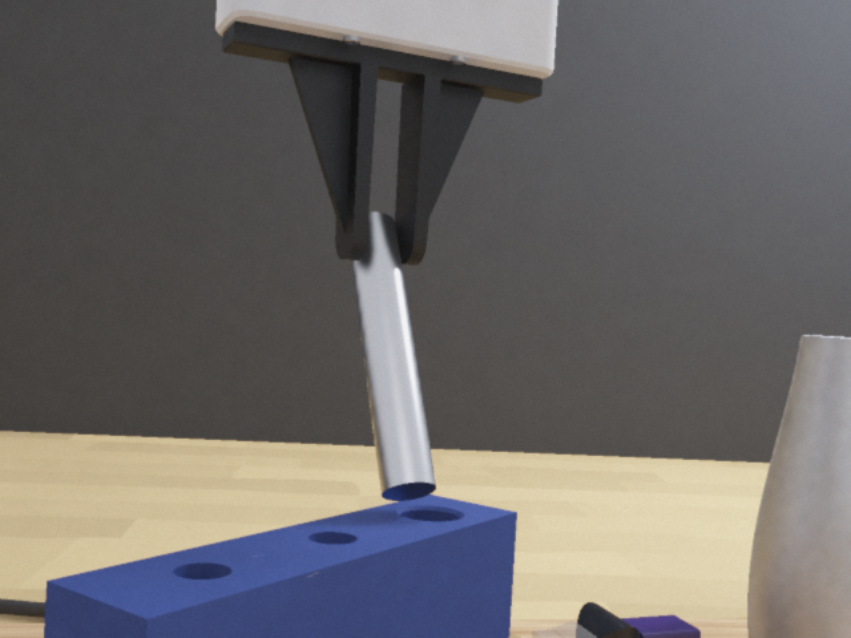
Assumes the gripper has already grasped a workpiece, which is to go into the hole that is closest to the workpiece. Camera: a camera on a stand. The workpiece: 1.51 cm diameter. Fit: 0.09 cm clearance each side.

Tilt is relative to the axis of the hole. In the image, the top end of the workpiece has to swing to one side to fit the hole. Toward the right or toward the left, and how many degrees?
Toward the right, 11.5°
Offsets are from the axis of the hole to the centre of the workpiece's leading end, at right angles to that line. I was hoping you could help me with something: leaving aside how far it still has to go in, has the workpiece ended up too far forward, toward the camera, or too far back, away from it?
forward
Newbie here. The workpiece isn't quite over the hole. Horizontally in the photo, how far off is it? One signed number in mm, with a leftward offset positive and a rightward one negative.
+6.1 mm
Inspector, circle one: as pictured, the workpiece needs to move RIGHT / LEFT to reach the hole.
Right
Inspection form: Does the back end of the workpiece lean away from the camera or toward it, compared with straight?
The back end leans 29.6° away from the camera.
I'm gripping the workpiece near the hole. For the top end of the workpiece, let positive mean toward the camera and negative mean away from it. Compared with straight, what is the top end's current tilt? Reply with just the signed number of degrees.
-29.6
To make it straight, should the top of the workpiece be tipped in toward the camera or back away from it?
It should be tipped 29.6 degrees in toward the camera.
